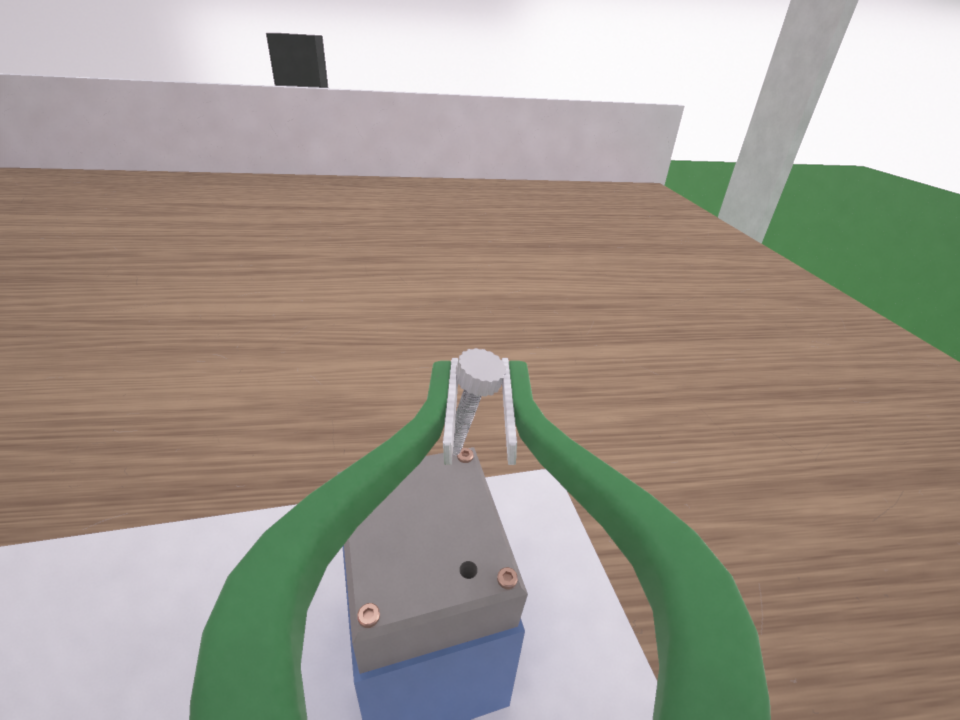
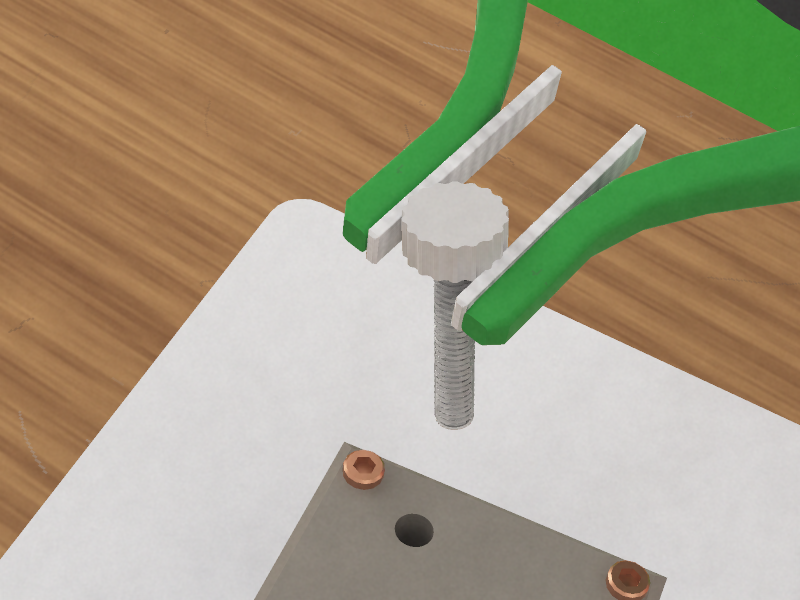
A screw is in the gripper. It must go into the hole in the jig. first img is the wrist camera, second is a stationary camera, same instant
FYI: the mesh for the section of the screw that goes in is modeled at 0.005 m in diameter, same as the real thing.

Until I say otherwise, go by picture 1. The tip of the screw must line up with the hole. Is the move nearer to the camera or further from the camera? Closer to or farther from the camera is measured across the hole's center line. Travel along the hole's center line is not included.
Nearer

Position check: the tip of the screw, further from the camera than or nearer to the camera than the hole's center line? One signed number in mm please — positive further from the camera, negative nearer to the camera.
+11
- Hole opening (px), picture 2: (414, 530)

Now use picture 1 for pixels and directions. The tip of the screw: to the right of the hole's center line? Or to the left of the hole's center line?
Left

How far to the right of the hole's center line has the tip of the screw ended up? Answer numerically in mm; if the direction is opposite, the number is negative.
-8
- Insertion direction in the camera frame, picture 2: [-0.13, 0.66, 0.74]

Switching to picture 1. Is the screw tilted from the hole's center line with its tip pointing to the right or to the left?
Left

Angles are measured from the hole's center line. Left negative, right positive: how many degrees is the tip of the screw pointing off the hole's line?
-11°
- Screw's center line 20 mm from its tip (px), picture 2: (454, 296)
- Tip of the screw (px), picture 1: (452, 449)
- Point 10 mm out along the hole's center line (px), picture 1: (470, 554)
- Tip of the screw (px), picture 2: (454, 416)
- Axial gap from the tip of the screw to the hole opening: 46 mm
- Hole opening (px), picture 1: (468, 569)
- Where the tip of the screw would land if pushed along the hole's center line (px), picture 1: (446, 536)
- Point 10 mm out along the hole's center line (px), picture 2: (423, 492)
